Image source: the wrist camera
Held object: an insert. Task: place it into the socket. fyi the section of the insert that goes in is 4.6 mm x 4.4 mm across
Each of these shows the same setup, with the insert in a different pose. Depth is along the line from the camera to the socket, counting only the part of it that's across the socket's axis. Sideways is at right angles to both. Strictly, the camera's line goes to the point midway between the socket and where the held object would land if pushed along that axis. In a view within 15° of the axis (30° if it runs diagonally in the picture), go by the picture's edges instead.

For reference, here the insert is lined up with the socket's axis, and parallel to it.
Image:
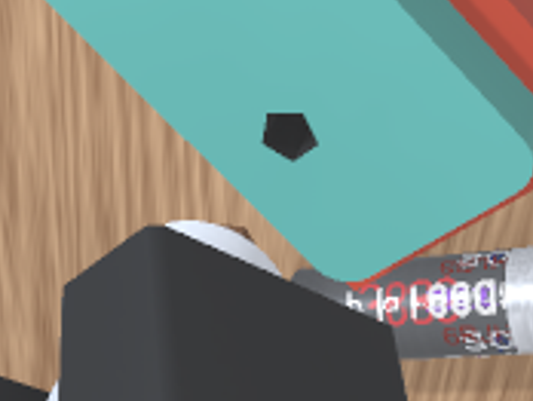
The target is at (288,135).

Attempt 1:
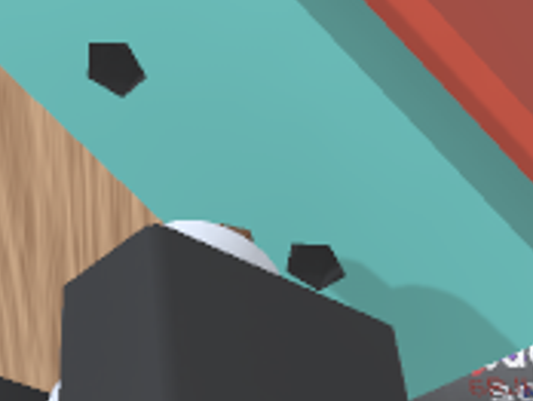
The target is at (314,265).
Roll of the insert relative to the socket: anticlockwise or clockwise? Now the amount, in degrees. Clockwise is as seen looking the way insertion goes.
12° clockwise

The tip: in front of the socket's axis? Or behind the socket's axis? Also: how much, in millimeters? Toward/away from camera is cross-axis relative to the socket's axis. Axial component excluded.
3.5 mm in front

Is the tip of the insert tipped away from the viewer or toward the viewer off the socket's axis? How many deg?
1° away
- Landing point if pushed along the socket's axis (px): (254,203)
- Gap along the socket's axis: 5.7 mm

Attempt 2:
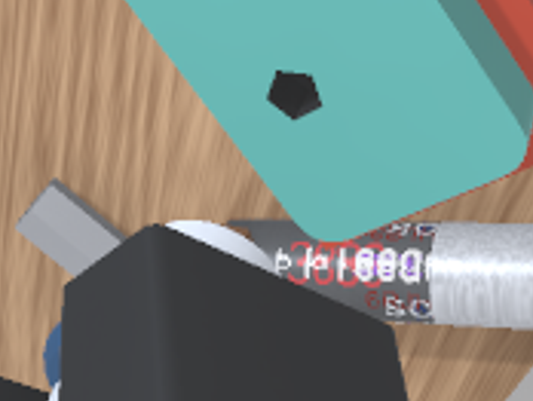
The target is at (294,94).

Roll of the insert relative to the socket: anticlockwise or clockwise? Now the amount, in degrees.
1° clockwise

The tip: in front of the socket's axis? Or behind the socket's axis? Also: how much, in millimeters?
0.9 mm behind

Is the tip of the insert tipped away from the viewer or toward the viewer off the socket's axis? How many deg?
0°
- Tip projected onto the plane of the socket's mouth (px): (303,107)
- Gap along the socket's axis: 21.6 mm

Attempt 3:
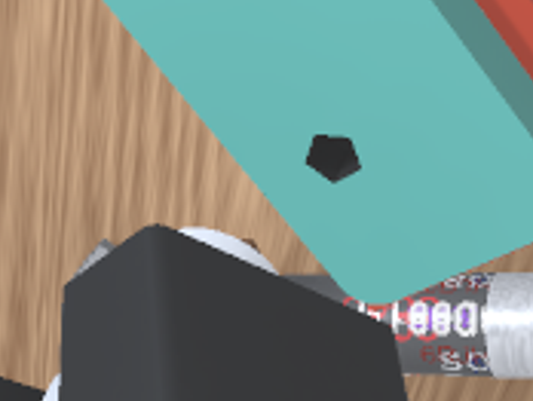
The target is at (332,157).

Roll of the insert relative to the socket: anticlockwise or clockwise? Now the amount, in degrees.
6° anticlockwise

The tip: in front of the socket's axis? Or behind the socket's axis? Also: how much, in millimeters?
0.1 mm in front

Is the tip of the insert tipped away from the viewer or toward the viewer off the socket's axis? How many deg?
1° away
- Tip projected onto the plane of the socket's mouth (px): (304,142)
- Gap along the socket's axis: 18.3 mm

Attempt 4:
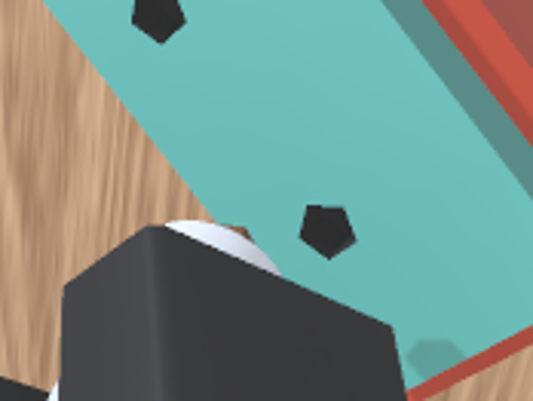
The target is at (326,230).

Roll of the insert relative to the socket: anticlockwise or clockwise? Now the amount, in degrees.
0°

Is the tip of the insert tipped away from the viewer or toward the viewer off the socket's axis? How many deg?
7° toward
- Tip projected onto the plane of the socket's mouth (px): (281,195)
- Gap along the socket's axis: 11.0 mm

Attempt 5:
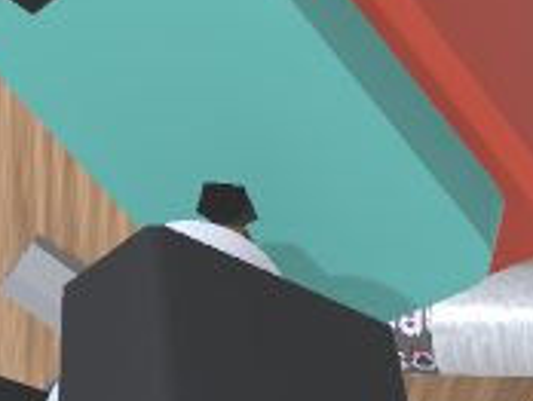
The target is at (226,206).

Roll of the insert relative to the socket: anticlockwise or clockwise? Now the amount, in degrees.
6° anticlockwise

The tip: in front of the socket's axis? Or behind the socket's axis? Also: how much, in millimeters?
1.0 mm behind

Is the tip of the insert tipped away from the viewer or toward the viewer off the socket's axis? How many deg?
1° away
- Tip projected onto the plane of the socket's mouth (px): (242,224)
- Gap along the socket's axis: 2.7 mm

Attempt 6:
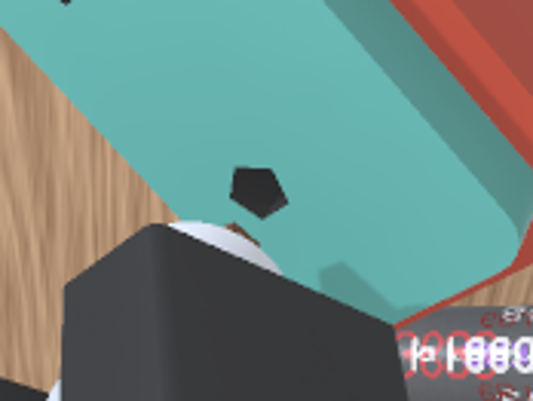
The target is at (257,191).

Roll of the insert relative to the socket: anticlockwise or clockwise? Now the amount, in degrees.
22° anticlockwise

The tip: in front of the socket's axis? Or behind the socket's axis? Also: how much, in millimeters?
1.4 mm behind
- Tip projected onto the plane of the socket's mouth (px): (258,208)
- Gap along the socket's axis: 5.4 mm

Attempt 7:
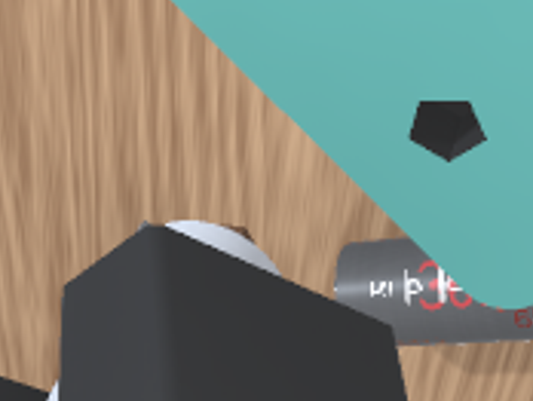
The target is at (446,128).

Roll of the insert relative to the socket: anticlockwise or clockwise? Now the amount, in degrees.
1° anticlockwise

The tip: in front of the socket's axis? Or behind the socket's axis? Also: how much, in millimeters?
17.4 mm behind

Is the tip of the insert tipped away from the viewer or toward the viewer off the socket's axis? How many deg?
2° away
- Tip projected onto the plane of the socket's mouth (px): (233,242)
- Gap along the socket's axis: 0.3 mm
